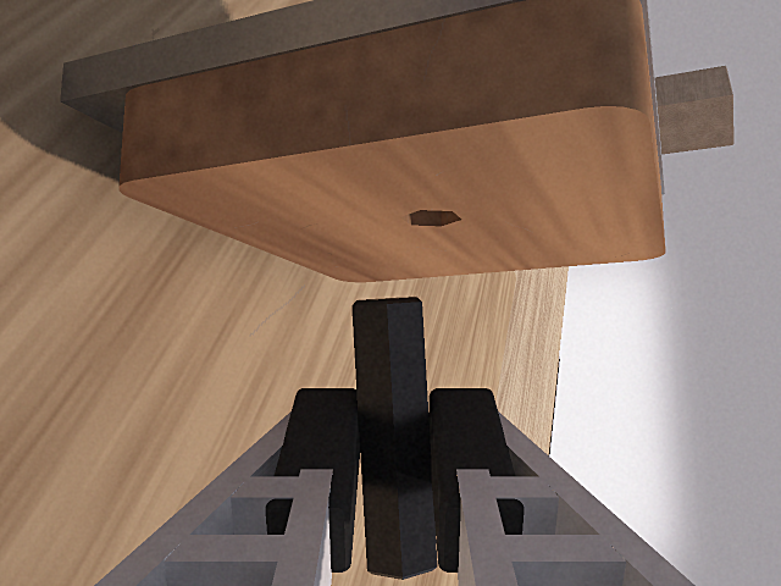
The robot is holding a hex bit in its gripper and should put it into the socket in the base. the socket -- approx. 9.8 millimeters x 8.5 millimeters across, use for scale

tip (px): (386, 298)
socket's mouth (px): (431, 218)
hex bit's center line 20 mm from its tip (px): (396, 472)
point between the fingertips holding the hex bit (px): (394, 416)
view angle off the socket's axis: 73.9°
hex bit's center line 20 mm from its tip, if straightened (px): (386, 478)
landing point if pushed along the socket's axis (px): (387, 157)
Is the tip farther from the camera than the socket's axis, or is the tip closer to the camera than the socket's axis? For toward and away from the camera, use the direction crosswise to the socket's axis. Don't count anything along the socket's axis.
closer
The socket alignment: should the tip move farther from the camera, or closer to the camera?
farther
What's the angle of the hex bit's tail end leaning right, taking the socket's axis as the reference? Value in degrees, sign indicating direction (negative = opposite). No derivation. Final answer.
+3.0
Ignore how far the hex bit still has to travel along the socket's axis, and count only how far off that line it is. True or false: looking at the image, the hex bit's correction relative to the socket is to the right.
True
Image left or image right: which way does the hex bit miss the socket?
Image left
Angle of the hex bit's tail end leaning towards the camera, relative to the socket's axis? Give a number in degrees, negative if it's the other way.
-10.5
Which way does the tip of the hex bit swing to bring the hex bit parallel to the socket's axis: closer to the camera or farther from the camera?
farther
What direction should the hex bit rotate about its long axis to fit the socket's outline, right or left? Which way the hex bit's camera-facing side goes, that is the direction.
left
